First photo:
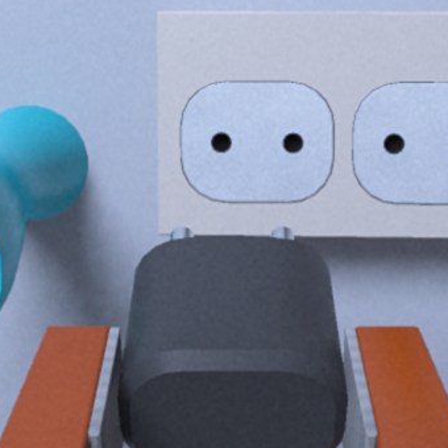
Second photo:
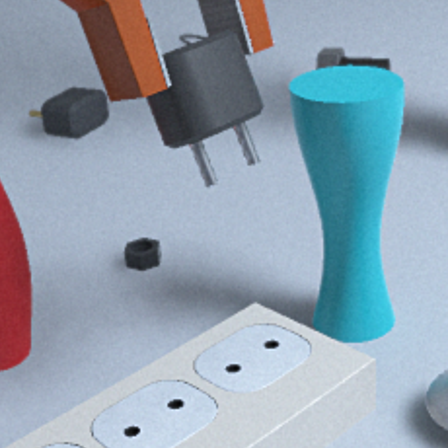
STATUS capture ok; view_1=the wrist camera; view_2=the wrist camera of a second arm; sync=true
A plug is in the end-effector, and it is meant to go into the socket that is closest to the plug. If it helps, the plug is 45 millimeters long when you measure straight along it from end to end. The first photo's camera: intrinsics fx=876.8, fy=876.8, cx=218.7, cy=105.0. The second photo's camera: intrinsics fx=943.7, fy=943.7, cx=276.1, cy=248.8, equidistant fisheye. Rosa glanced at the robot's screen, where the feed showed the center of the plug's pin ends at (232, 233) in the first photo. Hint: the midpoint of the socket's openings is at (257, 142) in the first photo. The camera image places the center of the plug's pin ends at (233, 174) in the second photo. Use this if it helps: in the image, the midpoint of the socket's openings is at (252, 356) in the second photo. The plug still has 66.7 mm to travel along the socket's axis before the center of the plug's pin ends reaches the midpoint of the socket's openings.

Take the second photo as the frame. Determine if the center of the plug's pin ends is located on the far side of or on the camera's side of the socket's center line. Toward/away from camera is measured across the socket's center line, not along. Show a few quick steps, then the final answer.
Tip at (233, 174), socket at (252, 356)
Gap along the axis ≈ 66.7 mm
Pushed straight in, it lands at (249, 343)
Its miss has a component of 12.9 px away from the camera
Scale that way ≈ 1.58 px/mm
Offset = 12.9 / 1.58 = 8.2 mm
Answer: far side

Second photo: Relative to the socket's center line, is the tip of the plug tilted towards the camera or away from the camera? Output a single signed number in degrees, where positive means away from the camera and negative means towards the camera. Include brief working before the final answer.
If it were straight, the plug would be seen about 66° from end-on
It's seen about 83° from end-on
Its back end leans 83 - 66 = 17° away from the camera, so its tip points towards the camera
Answer: -17

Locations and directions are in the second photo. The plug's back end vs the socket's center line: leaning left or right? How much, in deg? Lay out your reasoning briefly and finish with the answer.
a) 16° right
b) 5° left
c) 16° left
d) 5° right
Tip at (233, 174)
30 mm back along its center line: (200, 89)
If it were straight, that would be at (226, 88)
The difference has a component of 25.9 px left
At about 3.14 px/mm, that's 25.9 / 3.14 = 8.2 mm
Its back end leans asin(8.2 / 30) = 16° that way, so its tip points right
Answer: c
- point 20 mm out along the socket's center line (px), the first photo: (257, 156)
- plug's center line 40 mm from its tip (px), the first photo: (232, 399)
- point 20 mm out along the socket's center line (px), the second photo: (248, 308)
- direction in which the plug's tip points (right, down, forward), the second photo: [0.35, 0.91, 0.21]
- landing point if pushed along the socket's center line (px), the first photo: (238, 166)

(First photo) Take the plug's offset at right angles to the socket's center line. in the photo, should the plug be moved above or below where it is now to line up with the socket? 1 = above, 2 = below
1

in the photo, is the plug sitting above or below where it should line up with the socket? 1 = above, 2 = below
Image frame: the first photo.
2
